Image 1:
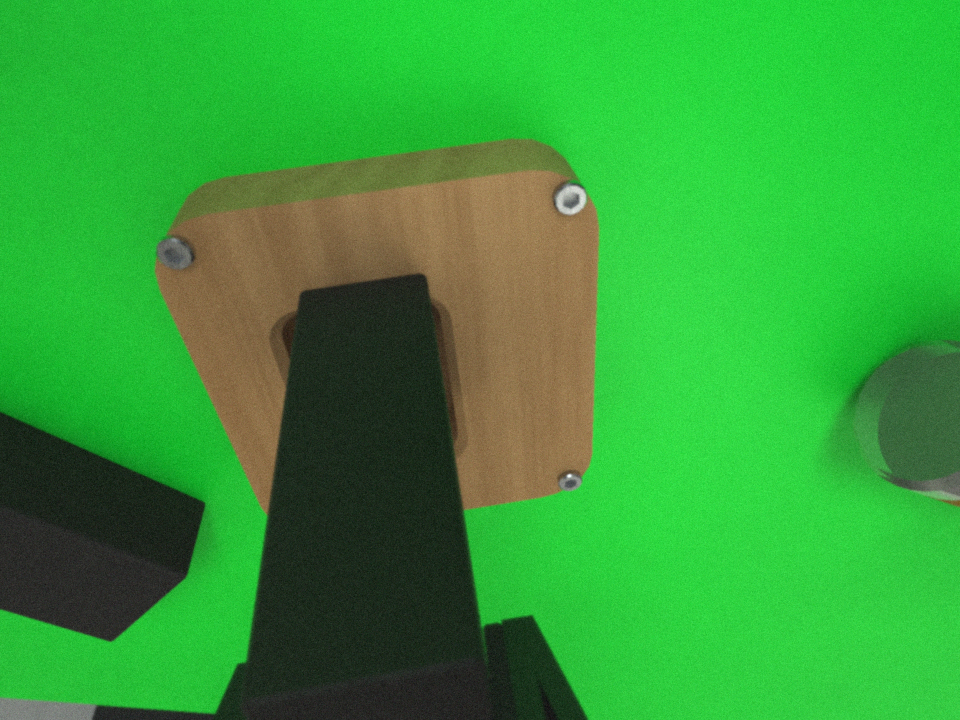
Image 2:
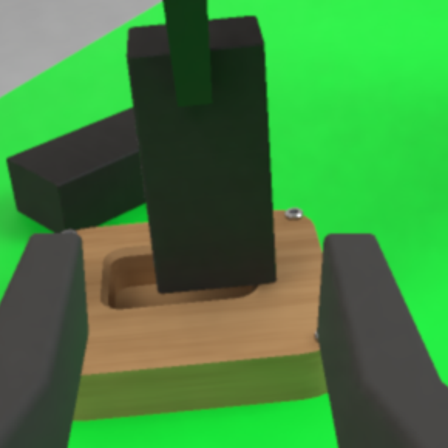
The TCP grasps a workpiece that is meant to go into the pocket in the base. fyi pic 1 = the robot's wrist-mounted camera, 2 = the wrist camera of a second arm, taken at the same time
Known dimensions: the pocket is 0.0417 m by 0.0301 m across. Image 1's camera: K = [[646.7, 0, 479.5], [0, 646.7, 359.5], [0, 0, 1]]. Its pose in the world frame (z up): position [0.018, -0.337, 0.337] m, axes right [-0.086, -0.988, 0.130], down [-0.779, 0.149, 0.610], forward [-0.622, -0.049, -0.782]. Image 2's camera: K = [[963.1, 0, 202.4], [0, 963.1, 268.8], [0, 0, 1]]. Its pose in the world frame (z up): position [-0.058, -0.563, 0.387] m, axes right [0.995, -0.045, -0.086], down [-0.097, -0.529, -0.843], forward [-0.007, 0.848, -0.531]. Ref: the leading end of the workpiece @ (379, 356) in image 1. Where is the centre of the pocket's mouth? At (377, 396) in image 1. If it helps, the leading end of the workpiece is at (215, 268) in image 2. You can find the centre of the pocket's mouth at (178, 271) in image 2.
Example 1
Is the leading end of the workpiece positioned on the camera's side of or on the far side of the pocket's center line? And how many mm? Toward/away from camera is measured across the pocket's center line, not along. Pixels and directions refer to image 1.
11.2 mm to the camera's side
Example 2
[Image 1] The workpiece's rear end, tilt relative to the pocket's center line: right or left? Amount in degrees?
0.6° right
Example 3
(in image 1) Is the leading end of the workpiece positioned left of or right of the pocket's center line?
right
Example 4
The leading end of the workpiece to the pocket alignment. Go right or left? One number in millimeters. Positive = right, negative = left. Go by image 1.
-0.6
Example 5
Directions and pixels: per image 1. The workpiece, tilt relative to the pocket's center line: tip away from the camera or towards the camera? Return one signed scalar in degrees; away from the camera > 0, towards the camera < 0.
+0.2
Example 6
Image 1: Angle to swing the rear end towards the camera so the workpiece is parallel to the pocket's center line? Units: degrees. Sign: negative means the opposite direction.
-0.2
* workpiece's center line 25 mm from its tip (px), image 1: (383, 450)
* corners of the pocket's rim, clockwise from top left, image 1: (273, 323), (437, 299), (461, 455), (327, 476)
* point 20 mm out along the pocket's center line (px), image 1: (378, 469)
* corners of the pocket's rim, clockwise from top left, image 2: (110, 252), (244, 239), (253, 292), (106, 307)
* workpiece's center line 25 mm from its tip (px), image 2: (208, 193)
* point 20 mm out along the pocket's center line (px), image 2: (171, 212)
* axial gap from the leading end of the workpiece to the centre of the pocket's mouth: 1.5 mm
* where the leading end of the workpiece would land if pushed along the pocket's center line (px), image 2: (215, 272)
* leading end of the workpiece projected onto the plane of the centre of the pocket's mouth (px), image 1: (379, 352)
